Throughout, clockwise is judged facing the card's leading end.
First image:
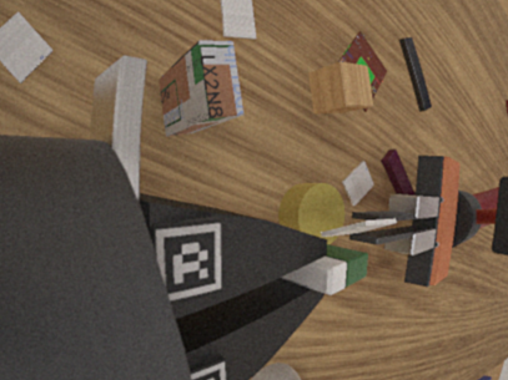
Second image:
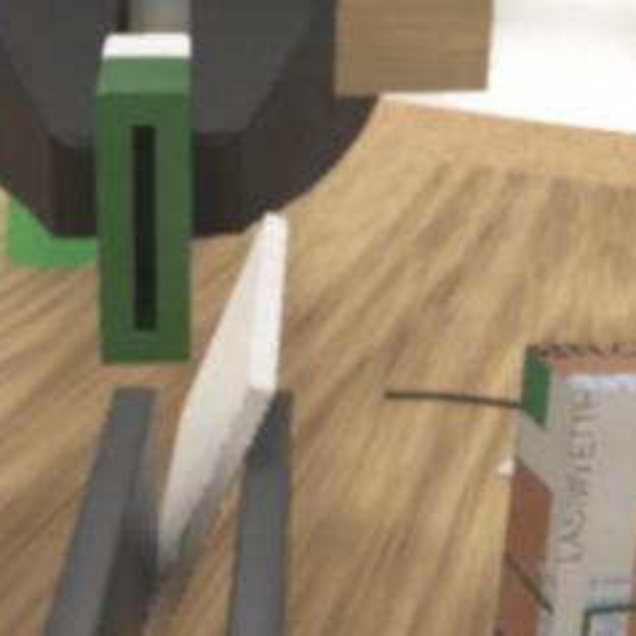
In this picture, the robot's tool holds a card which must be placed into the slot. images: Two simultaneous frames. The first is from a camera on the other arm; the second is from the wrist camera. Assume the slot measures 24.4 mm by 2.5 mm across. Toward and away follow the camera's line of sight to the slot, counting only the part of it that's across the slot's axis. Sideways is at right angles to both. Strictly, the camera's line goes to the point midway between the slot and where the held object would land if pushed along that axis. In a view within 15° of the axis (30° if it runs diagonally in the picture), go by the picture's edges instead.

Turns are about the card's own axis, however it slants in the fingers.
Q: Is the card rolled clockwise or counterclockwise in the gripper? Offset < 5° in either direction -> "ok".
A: counterclockwise

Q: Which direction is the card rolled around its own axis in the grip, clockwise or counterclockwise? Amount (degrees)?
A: 21° counterclockwise
